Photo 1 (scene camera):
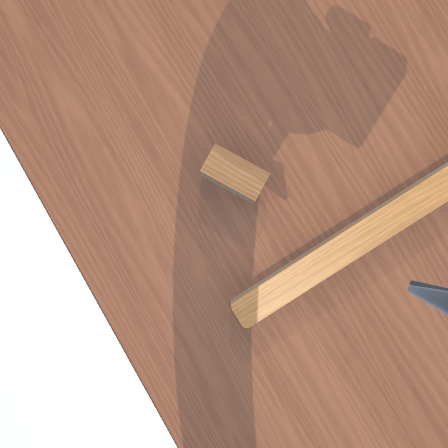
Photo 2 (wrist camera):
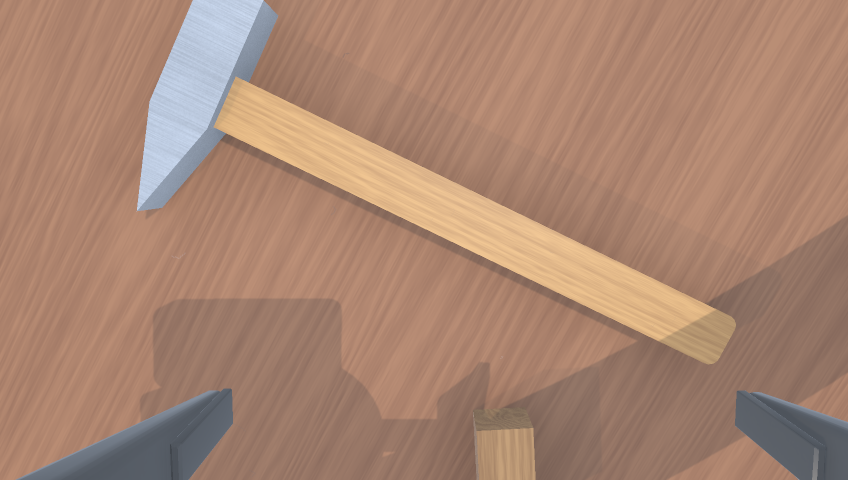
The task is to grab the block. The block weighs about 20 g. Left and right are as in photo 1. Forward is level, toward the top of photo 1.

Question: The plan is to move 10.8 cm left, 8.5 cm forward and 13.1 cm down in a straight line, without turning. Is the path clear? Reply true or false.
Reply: true
